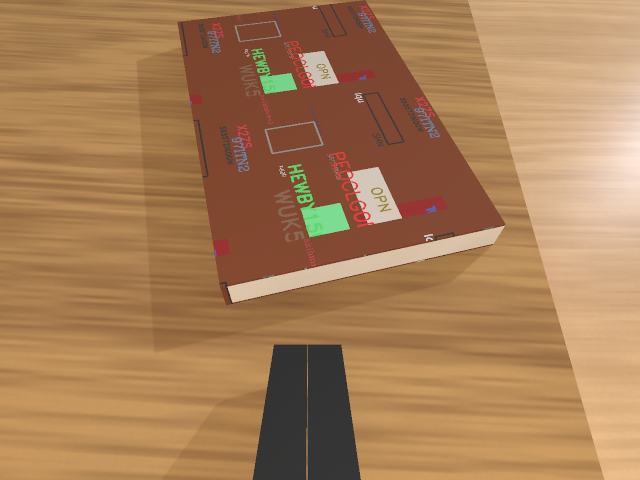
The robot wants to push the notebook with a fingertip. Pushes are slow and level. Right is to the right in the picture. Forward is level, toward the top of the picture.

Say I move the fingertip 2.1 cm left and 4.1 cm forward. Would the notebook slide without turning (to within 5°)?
No.
